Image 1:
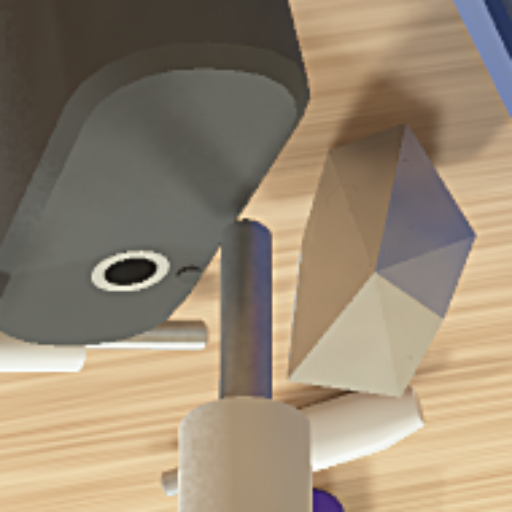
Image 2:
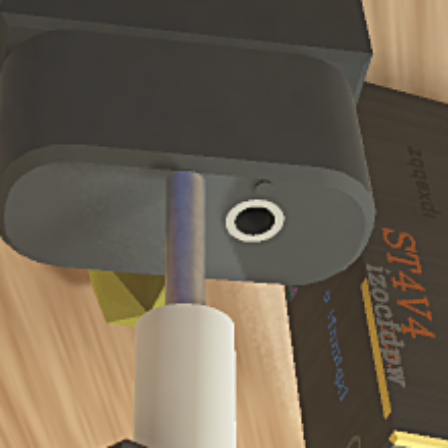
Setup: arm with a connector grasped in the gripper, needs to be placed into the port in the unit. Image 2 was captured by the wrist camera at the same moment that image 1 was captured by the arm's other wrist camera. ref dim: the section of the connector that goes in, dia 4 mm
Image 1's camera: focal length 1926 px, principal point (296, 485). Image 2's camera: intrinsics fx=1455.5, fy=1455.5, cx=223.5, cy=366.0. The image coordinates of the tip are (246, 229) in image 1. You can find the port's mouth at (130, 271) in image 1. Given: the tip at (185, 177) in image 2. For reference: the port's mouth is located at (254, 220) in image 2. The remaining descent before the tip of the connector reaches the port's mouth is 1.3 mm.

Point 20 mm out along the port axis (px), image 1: (174, 496)
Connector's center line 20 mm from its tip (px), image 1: (245, 453)
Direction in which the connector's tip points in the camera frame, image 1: [-0.01, -0.88, 0.47]
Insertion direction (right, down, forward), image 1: [-0.20, -0.91, 0.37]
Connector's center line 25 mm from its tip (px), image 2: (184, 392)
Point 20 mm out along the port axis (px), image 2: (271, 361)
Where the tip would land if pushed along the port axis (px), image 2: (184, 168)
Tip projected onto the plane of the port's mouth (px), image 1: (243, 214)
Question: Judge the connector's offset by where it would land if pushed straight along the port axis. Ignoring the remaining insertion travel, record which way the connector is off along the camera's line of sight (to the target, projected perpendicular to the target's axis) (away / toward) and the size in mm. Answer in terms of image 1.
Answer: Toward, 5.3 mm
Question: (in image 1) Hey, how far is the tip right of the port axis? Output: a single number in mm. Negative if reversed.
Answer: 9.7
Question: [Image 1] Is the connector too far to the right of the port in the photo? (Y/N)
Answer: Y
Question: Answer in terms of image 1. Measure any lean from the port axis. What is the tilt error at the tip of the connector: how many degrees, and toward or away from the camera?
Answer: 6.3° away from the camera
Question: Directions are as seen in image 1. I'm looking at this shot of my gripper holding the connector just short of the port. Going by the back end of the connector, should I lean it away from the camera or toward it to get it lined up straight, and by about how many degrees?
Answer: Away from the camera, 6.3°
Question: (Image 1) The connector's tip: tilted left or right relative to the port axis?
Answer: Right
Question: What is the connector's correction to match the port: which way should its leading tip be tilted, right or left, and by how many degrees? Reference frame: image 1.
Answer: Left, 10.7 degrees
